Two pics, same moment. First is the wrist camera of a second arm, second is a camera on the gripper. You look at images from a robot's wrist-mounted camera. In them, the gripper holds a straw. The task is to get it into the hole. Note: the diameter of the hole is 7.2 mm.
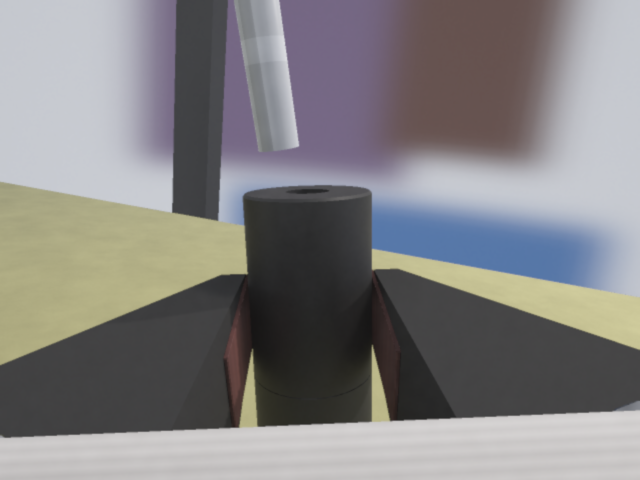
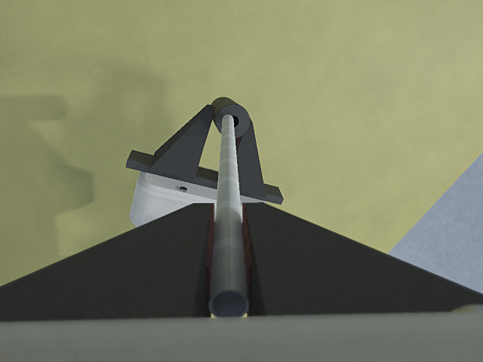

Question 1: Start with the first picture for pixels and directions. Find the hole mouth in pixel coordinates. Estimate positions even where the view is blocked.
(307, 191)

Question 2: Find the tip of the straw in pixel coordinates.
(278, 148)

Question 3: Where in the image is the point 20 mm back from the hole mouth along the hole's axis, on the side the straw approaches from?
(303, 60)

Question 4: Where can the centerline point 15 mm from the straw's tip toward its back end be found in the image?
(263, 47)

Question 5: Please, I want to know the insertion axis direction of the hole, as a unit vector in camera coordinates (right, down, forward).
[0.03, 0.98, 0.22]

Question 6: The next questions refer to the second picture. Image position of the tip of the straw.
(227, 120)

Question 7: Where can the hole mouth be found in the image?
(233, 121)

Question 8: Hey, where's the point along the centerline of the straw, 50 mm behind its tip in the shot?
(228, 143)

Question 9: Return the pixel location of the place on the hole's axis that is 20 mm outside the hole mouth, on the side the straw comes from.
(238, 127)

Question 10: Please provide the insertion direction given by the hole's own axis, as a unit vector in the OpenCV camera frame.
[-0.16, -0.32, 0.93]

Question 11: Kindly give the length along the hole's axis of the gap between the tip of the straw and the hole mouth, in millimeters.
6.9 mm

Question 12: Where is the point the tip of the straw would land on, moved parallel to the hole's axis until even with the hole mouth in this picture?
(226, 118)

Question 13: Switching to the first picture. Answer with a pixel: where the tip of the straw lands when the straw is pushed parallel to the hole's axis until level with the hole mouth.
(280, 191)

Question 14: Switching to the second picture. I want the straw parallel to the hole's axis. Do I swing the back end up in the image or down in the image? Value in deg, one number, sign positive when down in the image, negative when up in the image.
-3

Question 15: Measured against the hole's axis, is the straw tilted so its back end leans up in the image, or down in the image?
Down

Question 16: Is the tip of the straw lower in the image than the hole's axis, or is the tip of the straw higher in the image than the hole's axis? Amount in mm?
Higher, 1.9 mm

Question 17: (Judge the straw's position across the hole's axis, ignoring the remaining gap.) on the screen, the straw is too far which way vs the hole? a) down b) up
b
